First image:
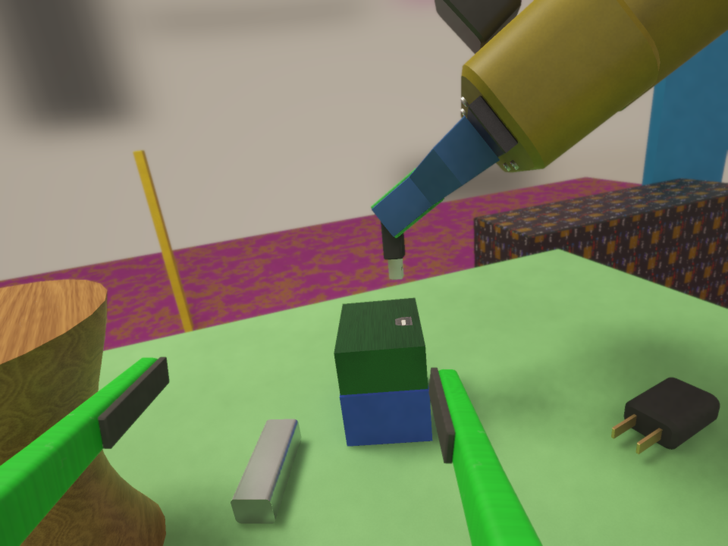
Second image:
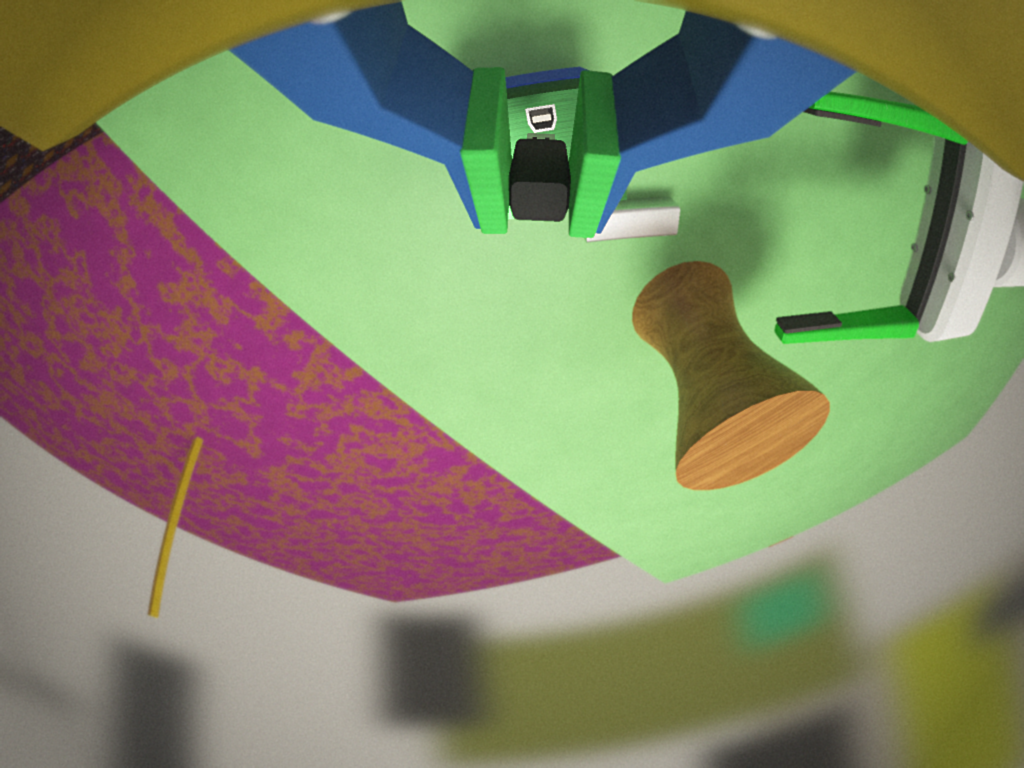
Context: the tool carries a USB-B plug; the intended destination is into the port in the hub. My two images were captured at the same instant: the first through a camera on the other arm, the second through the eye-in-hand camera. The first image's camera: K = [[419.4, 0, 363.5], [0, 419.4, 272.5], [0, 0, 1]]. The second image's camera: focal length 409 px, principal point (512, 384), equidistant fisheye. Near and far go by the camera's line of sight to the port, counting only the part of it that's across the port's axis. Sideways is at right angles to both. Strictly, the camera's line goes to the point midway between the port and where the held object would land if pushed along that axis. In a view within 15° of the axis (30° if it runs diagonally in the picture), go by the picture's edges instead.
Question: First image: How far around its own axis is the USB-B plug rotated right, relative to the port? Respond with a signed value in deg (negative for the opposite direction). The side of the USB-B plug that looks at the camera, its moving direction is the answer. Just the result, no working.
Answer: -10
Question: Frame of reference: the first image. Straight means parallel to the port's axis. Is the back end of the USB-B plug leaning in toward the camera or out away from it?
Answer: away
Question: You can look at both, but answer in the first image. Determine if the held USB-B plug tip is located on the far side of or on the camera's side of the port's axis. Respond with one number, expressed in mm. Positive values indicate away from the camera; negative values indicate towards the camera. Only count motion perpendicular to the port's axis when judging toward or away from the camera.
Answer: 4.6
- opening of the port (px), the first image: (403, 321)
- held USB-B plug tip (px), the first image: (396, 278)
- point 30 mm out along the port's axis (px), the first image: (399, 273)
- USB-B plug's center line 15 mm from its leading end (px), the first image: (394, 252)
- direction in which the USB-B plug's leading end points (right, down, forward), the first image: [0.09, 0.98, 0.20]
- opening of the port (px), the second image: (542, 118)
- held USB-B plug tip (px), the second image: (540, 144)
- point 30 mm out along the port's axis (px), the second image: (558, 140)
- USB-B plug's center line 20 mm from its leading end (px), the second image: (540, 166)
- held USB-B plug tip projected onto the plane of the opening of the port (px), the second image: (529, 125)
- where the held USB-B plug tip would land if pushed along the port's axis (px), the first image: (399, 318)
